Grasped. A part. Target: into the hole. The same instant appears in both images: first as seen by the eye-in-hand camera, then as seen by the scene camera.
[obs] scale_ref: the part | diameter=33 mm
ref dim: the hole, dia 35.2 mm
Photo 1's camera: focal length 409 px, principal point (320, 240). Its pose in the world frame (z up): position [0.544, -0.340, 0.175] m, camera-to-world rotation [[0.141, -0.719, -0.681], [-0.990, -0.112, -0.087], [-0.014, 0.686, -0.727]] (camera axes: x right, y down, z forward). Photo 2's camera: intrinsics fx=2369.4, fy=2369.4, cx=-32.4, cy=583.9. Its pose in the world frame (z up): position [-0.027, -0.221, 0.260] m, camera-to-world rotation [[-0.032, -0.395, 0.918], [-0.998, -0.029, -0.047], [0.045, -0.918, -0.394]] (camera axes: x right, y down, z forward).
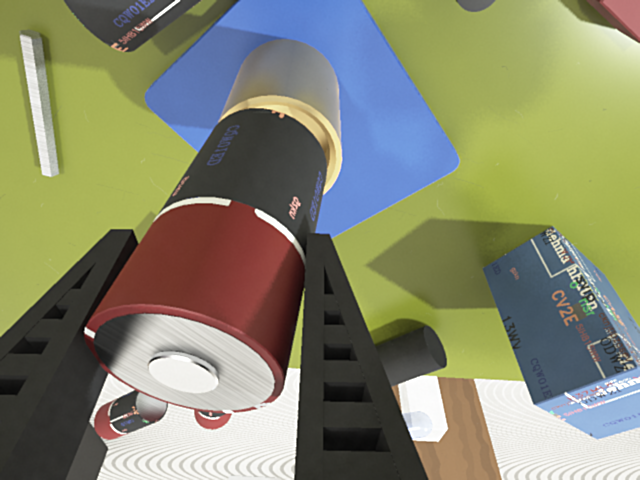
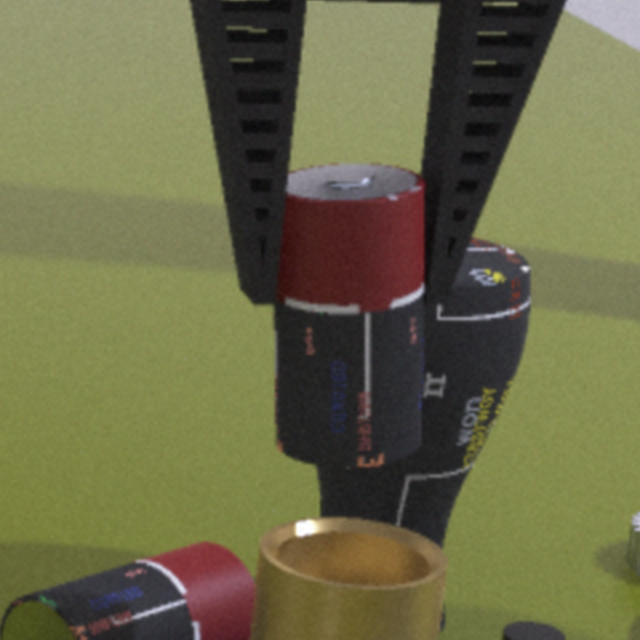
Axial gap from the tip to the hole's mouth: 22.3 mm
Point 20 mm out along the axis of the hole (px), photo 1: (271, 194)

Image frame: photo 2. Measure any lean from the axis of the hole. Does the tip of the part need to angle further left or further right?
Further left

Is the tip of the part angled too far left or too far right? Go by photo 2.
Too far right

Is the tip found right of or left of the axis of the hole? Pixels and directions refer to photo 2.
Left

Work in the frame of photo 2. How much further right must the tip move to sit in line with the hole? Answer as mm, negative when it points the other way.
4.1
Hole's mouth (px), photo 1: (277, 158)
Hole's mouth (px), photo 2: (353, 552)
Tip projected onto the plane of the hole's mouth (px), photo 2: (337, 532)

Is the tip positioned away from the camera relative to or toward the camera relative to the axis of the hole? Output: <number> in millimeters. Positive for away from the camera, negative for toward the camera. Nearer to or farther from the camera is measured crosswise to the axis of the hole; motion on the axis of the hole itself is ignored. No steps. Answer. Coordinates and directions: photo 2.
11.1

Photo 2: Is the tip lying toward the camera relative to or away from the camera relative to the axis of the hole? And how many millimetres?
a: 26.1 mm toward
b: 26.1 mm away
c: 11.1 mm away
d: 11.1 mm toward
c
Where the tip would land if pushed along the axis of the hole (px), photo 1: (274, 125)
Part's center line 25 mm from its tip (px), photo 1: (242, 225)

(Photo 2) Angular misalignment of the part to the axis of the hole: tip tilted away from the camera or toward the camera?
Away
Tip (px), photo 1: (267, 164)
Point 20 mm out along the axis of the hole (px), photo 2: (363, 469)
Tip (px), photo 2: (348, 442)
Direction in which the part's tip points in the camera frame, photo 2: [0.07, 0.91, 0.41]

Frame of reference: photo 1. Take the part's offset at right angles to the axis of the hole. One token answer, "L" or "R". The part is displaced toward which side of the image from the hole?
L

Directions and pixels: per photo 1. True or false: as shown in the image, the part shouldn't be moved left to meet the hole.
True

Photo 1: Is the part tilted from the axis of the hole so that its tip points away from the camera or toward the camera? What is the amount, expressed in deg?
2 degrees toward

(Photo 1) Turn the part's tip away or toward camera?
away
